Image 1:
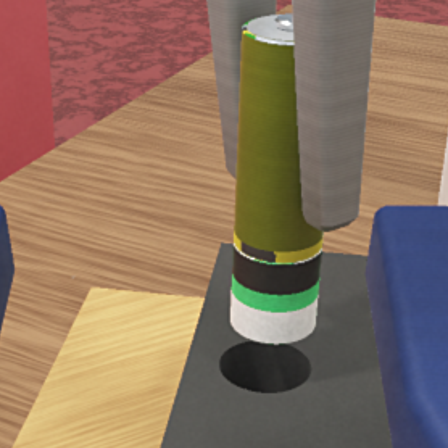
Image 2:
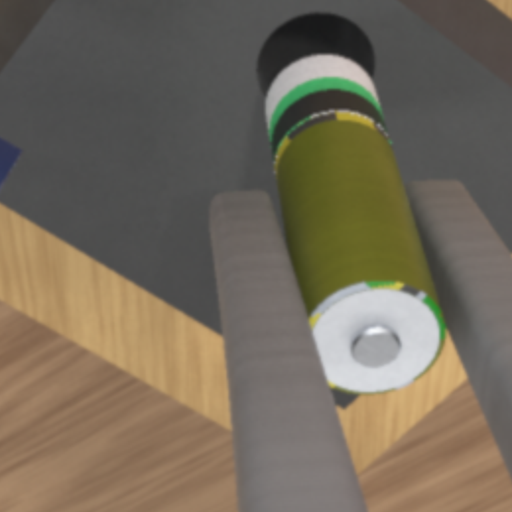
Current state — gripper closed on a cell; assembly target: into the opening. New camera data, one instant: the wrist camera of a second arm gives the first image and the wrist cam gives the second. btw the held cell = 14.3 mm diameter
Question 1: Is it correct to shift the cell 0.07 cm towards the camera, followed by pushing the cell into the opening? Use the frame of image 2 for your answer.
Yes. It's already straight, so go ahead.
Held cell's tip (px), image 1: [272, 322]
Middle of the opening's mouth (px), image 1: [265, 365]
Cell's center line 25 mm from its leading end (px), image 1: [281, 186]
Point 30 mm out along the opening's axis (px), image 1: [274, 209]
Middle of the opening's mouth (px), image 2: [315, 67]
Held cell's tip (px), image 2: [320, 104]
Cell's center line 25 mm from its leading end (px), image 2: [344, 207]
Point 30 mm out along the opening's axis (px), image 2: [342, 184]
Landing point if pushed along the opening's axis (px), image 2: [313, 73]
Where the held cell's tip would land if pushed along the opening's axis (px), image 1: [269, 365]
